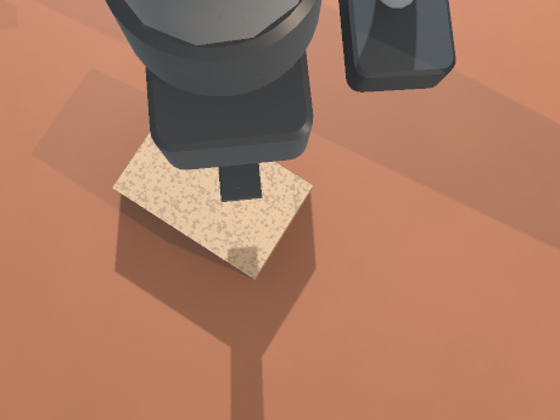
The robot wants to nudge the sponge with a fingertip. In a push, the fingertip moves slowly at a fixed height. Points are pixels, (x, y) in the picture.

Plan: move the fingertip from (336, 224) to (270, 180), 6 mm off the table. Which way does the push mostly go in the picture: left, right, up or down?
left

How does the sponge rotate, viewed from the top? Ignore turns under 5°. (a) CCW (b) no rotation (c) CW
a
